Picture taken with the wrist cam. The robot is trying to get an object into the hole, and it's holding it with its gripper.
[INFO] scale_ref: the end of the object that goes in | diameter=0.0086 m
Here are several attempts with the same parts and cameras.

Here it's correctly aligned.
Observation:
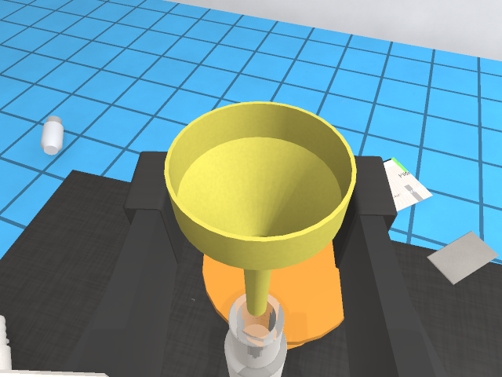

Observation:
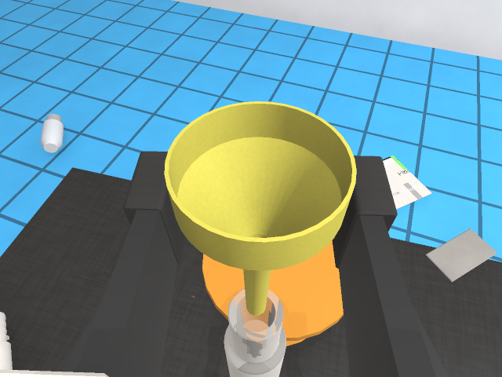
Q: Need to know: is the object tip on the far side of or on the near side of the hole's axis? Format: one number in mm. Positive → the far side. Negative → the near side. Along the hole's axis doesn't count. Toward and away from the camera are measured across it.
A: -1.6
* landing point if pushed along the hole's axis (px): [255, 316]
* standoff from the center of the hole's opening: 9.8 mm

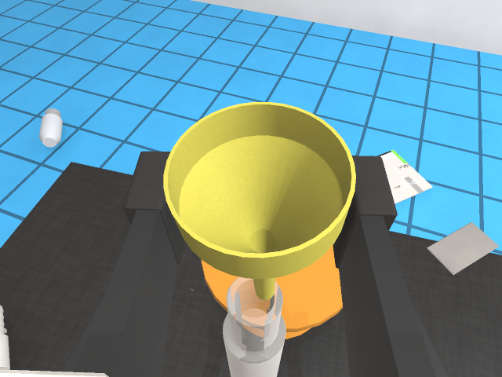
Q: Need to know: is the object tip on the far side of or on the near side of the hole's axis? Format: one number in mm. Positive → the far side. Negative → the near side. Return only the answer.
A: 1.1
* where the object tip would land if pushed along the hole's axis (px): [264, 295]
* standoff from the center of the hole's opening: 4.1 mm
